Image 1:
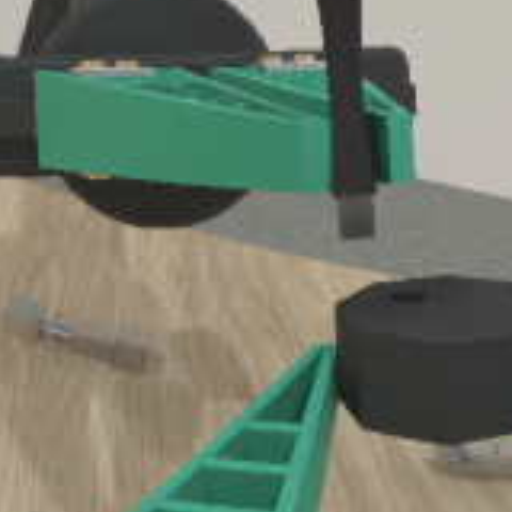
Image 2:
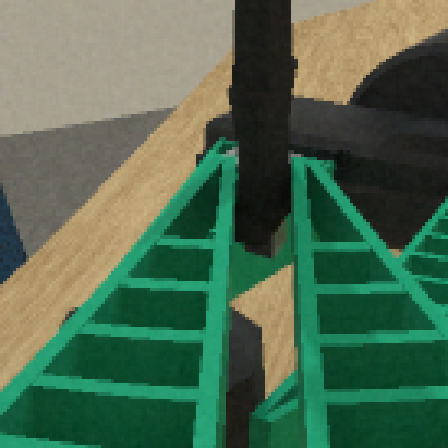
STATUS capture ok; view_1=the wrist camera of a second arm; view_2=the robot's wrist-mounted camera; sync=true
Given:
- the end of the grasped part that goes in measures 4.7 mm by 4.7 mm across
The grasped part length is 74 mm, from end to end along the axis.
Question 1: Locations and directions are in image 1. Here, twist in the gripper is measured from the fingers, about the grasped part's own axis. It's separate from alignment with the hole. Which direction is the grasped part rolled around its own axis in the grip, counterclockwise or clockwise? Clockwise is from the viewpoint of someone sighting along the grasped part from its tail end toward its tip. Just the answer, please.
clockwise

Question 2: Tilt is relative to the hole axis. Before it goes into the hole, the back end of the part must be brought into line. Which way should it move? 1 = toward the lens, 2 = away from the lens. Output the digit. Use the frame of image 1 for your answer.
1

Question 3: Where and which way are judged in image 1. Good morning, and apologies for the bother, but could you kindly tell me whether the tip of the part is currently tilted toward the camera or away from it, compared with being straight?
Toward

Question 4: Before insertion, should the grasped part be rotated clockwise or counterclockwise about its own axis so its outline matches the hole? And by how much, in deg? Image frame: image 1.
Can't tell exactly from this view: probably between 11° clockwise and 23° counterclockwise. A closer look or another angle would help.

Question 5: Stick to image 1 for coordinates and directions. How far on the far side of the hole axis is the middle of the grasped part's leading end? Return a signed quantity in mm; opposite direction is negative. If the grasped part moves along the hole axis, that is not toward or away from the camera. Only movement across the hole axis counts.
-18.3

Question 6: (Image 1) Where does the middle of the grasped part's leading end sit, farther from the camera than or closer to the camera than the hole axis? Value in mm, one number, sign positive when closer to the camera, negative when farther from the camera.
18.3

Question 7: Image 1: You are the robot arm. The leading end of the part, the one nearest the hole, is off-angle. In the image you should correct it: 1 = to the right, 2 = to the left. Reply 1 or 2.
2

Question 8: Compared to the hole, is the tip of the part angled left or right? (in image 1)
Right.

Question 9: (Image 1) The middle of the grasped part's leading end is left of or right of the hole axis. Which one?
left

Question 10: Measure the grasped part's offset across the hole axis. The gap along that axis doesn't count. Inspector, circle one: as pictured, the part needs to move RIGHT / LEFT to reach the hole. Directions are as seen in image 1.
Right
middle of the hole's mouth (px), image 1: (408, 297)
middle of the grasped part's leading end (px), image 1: (359, 237)
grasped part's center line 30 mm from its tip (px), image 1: (340, 15)
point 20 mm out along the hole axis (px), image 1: (407, 172)
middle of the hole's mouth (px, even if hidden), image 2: (175, 367)
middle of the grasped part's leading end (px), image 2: (265, 246)
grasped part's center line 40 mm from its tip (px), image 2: (263, 29)
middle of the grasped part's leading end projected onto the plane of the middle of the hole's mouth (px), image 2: (268, 315)
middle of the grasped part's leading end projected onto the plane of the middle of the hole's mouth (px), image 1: (360, 336)
